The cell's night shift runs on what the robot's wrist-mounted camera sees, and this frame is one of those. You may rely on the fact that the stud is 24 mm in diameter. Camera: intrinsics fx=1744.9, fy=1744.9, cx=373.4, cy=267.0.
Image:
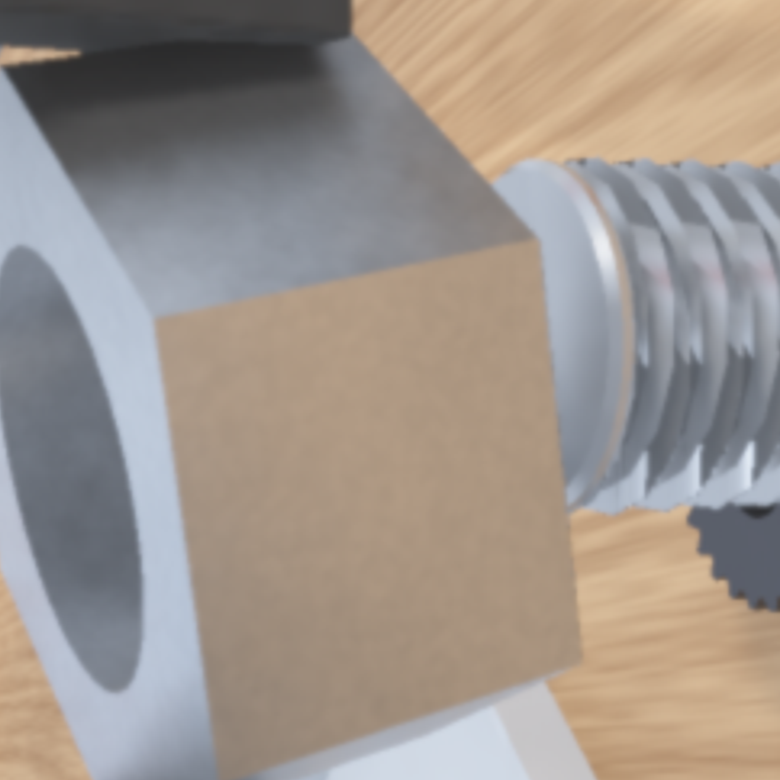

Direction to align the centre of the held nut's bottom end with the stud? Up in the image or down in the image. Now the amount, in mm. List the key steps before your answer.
Leading end at [389, 389], stud at [520, 337]
Gap along the axis ≈ 11.1 mm
Pushed straight on, it lands at [552, 385]
Its miss has a component of 49.0 px down in the image
Scale that way ≈ 15.77 px/mm
Offset = 49.0 / 15.77 = 3.1 mm
Answer: Up, 3.1 mm

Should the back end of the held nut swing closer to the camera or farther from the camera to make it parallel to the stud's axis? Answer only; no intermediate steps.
Farther

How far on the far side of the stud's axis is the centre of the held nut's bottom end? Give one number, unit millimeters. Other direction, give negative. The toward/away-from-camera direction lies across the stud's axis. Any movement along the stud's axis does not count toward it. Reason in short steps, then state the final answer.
Leading end at [389, 389], stud at [520, 337]
Gap along the axis ≈ 11.1 mm
Pushed straight on, it lands at [552, 385]
Its miss has a component of 30.3 px closer to the camera
Scale that way ≈ 7.64 px/mm
Offset = 30.3 / 7.64 = 4.0 mm
Answer: -4.0
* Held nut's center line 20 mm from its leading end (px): [68, 467]
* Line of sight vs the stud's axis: 62°
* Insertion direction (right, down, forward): [0.92, 0.00, 0.40]
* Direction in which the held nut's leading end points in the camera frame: [0.88, -0.18, 0.43]
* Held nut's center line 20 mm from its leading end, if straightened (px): [58, 398]
